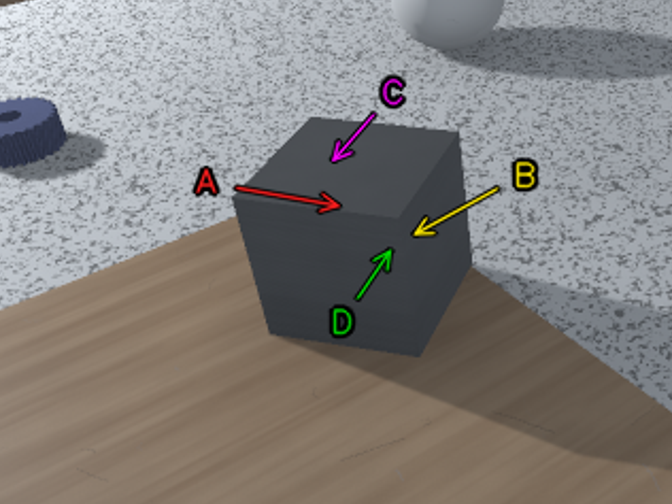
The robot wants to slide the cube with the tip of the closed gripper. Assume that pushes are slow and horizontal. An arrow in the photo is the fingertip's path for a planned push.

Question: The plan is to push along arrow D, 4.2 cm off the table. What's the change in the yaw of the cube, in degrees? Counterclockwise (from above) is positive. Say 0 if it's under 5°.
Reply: 19
